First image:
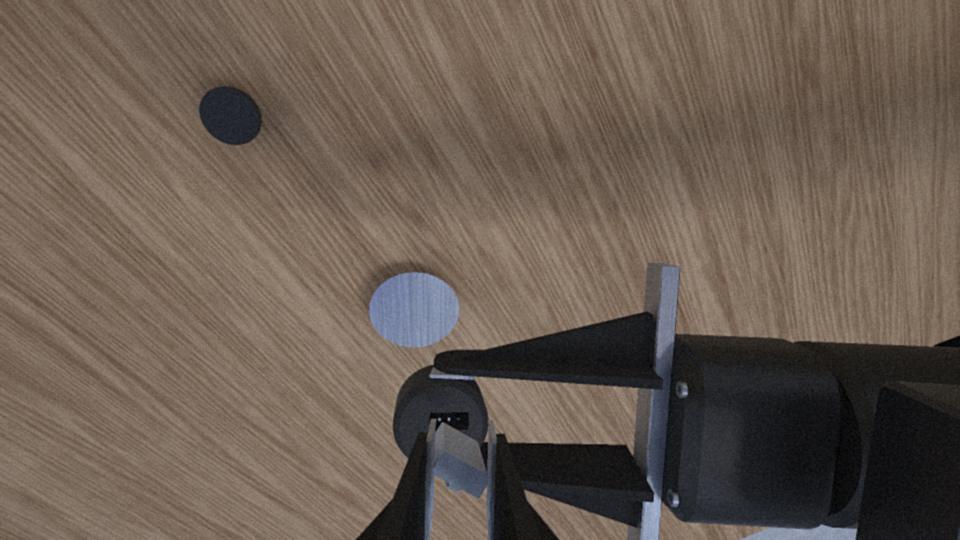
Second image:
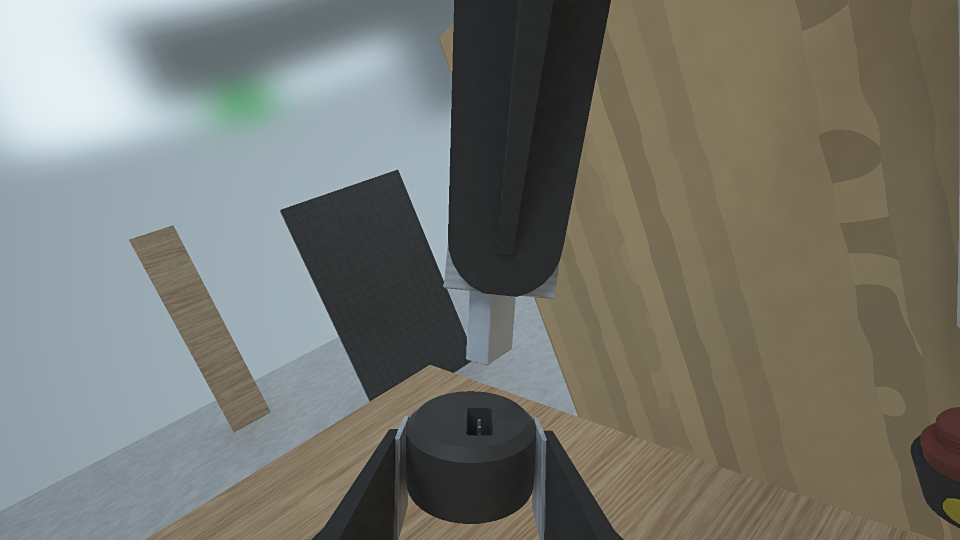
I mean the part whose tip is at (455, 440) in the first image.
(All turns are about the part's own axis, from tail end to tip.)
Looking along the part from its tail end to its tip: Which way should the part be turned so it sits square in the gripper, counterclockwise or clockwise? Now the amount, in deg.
counterclockwise, 31°
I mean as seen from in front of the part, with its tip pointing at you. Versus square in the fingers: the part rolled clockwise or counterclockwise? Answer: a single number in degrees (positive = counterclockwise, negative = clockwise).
31
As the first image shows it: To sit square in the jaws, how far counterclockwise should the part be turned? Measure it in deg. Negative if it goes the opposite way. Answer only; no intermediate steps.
31
